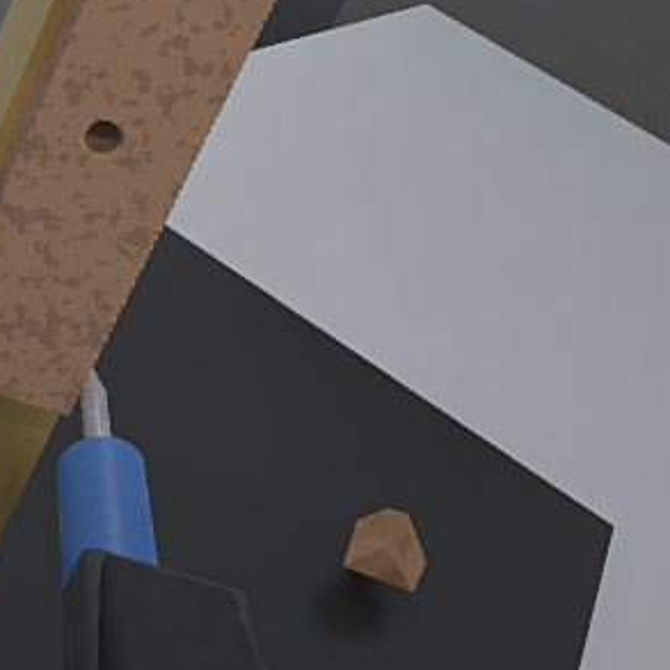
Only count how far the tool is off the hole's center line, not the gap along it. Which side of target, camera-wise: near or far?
Far.
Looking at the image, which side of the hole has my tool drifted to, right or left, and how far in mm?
Left, 4.5 mm
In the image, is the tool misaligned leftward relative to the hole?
Yes
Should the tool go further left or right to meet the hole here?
right
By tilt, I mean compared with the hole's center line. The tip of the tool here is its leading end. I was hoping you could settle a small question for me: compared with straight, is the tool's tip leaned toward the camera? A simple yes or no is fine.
Yes
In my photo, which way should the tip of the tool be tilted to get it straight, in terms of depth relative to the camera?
Away from the camera
